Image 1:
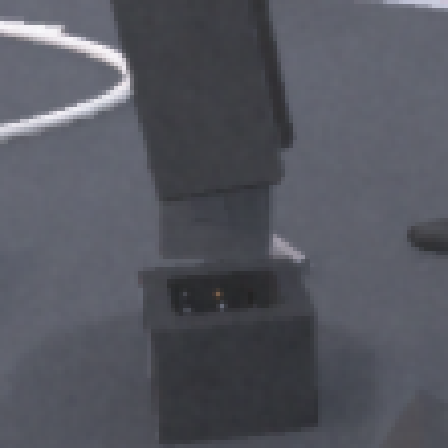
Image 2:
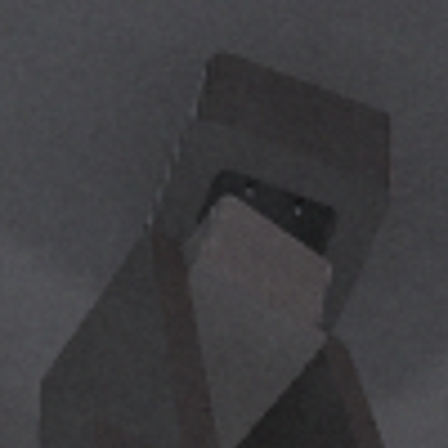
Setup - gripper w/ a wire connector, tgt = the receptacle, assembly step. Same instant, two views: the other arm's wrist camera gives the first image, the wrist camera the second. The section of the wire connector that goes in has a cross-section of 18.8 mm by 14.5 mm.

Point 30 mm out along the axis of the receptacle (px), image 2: x=225, y=392
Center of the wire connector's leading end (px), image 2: x=232, y=290
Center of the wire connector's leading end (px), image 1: x=217, y=240
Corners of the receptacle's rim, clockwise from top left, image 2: x=218, y=164, x=342, y=211, x=281, y=350, x=162, y=305
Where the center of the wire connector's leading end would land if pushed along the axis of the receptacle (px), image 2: x=241, y=247

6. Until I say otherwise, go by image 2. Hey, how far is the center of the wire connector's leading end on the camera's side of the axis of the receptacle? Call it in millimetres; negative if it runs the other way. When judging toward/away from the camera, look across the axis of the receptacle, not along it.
+1
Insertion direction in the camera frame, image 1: [0.01, 0.86, 0.52]

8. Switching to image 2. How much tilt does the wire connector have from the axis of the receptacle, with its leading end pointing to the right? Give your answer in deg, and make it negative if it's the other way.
+3
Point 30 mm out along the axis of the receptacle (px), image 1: x=216, y=128
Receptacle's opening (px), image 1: x=224, y=291
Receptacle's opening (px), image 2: x=251, y=259
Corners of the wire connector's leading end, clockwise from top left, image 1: x=168, y=218, x=275, y=222, x=268, y=263, x=156, y=259
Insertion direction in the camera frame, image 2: [0.21, -0.42, 0.88]

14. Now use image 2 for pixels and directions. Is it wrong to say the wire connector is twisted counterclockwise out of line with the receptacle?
Yes
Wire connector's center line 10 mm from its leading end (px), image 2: x=217, y=333
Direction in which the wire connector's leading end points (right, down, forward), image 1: [-0.01, 0.83, 0.56]
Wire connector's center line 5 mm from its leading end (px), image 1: x=216, y=214
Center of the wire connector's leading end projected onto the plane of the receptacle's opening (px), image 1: x=220, y=296
